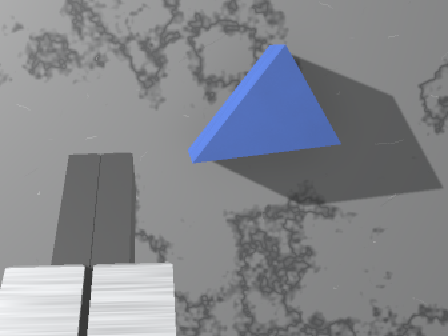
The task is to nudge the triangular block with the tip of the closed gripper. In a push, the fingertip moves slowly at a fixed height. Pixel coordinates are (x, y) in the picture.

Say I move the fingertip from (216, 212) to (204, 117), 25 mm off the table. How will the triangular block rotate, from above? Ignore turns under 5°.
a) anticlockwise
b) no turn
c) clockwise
c
